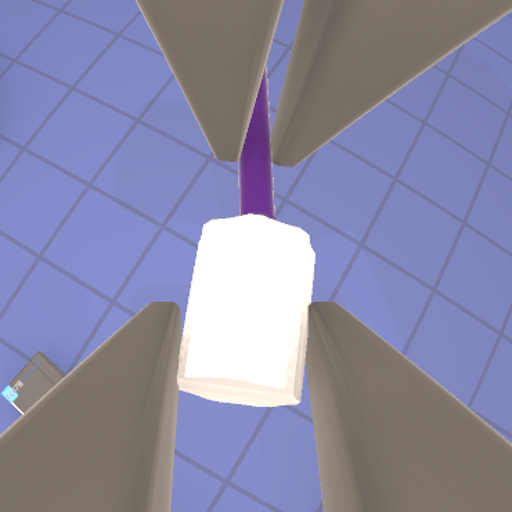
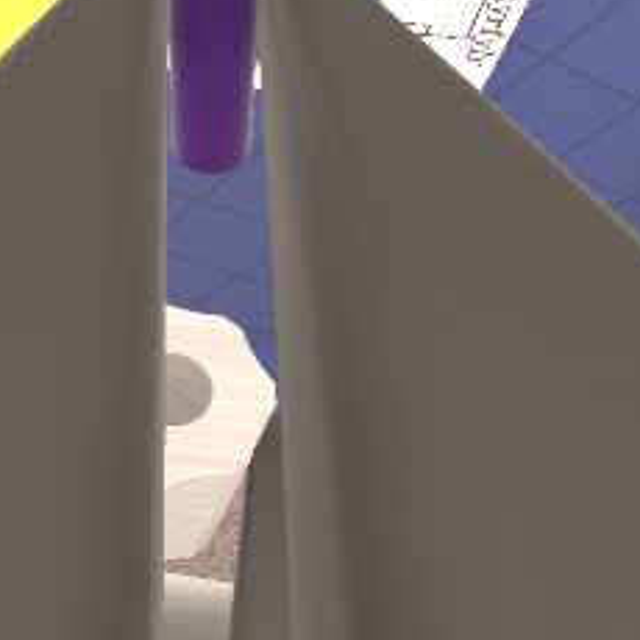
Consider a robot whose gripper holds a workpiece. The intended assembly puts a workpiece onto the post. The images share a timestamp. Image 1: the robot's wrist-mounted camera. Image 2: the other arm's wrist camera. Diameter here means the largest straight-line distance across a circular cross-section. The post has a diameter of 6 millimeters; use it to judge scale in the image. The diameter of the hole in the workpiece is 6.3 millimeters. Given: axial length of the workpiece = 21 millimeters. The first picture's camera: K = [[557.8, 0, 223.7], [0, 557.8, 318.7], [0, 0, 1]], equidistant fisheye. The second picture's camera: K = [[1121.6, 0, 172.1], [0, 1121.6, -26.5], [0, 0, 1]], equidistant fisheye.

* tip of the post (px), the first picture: [257, 220]
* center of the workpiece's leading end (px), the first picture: [256, 242]
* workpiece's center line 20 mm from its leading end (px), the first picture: [236, 387]
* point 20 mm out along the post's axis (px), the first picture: [260, 334]
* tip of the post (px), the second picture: [211, 143]
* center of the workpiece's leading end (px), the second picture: [171, 388]
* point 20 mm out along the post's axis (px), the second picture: [207, 287]
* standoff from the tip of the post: 11.7 mm
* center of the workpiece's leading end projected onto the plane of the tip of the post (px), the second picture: [169, 307]
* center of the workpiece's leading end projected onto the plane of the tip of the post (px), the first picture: [254, 170]
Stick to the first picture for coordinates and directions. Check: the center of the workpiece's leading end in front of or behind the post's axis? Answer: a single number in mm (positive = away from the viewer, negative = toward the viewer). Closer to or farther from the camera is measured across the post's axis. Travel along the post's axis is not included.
-14.9
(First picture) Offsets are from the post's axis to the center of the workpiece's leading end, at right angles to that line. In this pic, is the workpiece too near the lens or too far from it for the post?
Too near
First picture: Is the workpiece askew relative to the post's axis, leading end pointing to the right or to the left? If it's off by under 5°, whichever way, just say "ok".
right
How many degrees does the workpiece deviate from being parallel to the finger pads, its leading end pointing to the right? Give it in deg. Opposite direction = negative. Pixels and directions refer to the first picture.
8
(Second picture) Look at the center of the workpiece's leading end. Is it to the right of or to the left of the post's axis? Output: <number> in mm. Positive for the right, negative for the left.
-2.9
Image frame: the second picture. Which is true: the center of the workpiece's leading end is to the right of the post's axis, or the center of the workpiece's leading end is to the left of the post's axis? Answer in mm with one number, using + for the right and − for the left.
-2.9
